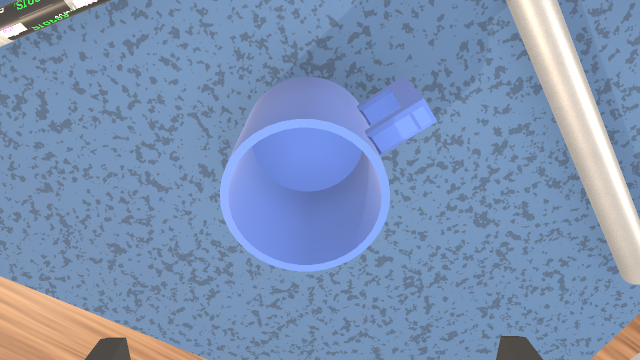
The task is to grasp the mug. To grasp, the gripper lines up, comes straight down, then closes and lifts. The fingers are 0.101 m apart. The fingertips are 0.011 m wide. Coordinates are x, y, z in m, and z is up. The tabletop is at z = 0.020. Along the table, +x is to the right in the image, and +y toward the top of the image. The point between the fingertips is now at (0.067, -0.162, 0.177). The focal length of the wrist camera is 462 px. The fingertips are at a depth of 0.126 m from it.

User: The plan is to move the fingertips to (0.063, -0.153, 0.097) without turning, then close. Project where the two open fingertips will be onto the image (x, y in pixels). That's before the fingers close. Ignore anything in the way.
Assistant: (185, 193) and (423, 193)

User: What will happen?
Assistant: It's held firmly, and lifts cleanly.
